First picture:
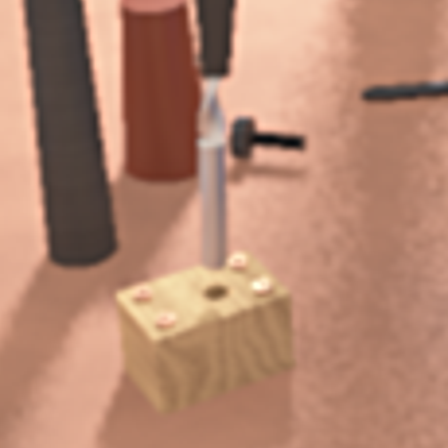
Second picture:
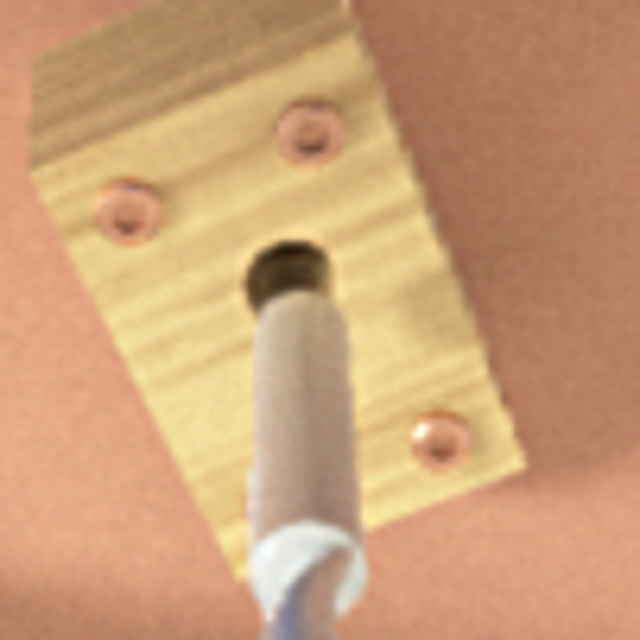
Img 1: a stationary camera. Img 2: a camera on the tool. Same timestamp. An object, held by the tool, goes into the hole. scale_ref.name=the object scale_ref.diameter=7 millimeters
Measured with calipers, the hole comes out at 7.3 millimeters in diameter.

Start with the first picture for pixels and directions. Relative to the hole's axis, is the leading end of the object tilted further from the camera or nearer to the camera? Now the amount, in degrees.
nearer, 4°

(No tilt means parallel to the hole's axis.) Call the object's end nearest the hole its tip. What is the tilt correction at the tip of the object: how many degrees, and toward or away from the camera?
4° away from the camera

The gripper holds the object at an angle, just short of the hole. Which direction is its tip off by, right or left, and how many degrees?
Left, 3 degrees

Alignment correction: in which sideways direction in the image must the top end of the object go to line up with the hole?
Left

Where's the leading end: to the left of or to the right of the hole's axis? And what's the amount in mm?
right, 0.1 mm

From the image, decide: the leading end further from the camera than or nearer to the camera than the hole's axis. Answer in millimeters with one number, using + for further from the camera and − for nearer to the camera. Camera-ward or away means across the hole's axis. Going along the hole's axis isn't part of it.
0.0

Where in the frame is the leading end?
[214, 266]

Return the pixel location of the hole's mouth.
[216, 292]

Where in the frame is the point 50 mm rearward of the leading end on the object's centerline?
[211, 93]

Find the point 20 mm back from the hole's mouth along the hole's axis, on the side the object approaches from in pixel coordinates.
[211, 228]

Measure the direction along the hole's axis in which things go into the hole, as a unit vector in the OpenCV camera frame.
[0.00, 0.90, 0.43]

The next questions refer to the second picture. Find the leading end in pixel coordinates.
[301, 333]

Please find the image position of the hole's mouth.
[292, 285]

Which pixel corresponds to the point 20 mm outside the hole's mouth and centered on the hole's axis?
[316, 410]

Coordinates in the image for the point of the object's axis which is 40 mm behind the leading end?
[309, 605]

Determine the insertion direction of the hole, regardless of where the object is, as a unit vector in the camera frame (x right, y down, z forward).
[-0.08, -0.61, 0.79]

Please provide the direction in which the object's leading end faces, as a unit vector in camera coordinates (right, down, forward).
[0.00, -0.57, 0.82]

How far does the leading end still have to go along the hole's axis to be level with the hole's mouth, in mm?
8.2 mm

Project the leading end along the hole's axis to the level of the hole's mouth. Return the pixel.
[292, 284]

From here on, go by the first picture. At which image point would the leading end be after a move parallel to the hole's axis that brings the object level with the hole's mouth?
[216, 292]
